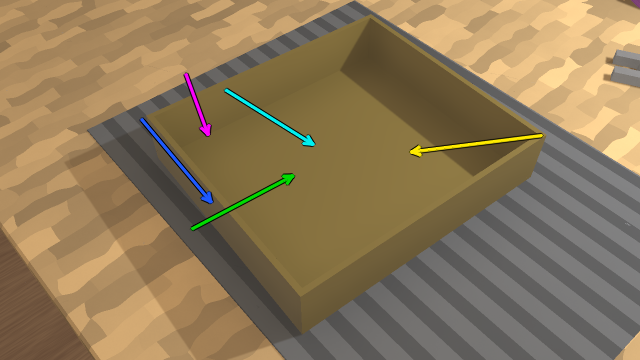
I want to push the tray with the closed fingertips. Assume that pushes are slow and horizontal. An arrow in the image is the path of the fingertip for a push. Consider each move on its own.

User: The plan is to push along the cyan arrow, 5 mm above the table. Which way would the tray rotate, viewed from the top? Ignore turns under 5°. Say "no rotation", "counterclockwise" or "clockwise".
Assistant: no rotation

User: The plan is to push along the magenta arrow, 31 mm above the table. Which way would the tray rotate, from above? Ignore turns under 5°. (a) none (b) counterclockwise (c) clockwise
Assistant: b

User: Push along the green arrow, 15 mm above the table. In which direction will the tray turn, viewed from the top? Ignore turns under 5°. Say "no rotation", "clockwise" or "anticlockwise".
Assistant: no rotation
